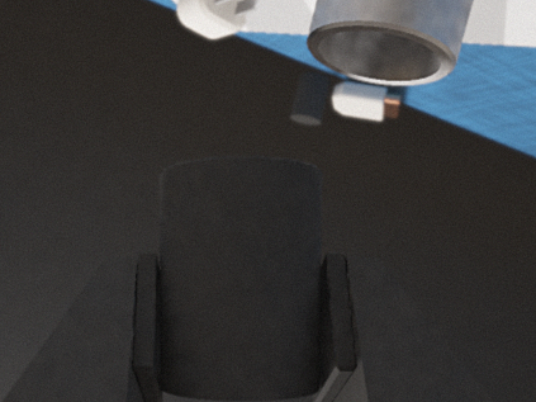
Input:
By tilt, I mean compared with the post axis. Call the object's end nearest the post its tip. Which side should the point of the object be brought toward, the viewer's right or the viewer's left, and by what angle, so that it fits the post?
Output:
The viewer's right, 14°
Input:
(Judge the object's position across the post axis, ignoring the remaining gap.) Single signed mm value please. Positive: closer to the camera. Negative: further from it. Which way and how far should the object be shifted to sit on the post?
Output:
6.6
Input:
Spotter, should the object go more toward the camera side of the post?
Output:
Yes
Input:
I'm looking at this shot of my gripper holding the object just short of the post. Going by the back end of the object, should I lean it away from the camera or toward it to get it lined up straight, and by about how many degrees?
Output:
Away from the camera, 3°
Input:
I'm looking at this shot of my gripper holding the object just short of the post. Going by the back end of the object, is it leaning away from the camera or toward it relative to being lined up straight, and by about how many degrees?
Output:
Toward the camera, 3°
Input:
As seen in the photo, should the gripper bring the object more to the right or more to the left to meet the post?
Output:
It should bring it more to the right.
